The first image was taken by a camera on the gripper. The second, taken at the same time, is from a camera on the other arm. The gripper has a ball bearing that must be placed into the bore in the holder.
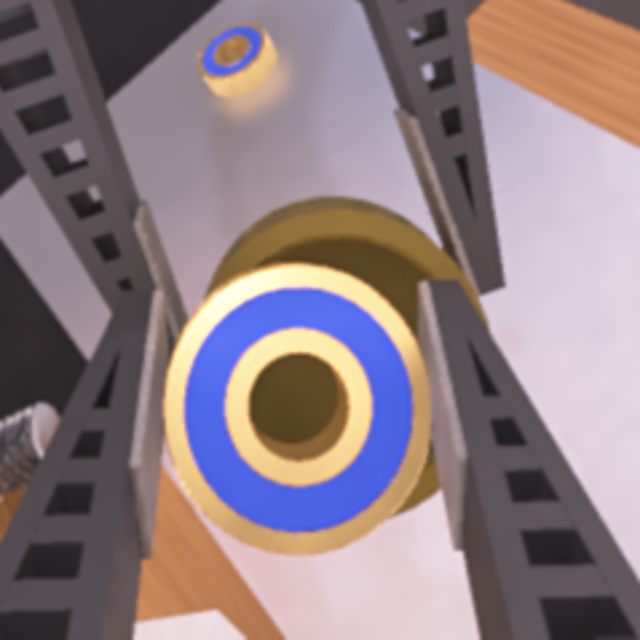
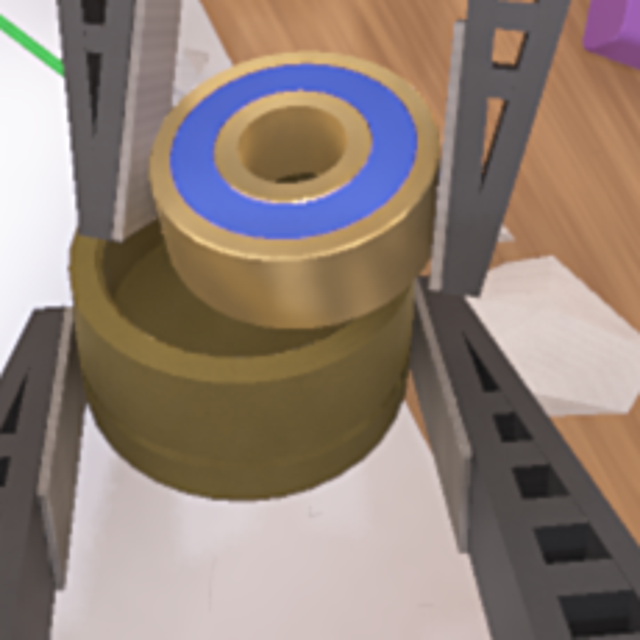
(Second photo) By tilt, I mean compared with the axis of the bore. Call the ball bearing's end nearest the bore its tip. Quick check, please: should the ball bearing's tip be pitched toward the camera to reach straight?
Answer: Yes

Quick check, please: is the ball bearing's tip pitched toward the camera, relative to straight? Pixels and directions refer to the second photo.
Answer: No

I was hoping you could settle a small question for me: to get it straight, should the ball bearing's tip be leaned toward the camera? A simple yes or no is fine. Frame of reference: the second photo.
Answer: Yes

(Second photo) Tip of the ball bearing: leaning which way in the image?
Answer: Right

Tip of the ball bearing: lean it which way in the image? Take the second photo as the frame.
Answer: Left

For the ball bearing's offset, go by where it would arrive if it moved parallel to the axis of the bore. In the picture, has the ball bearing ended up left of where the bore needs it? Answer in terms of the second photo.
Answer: No

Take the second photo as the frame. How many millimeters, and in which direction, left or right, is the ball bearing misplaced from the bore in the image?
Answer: 8.6 mm, right
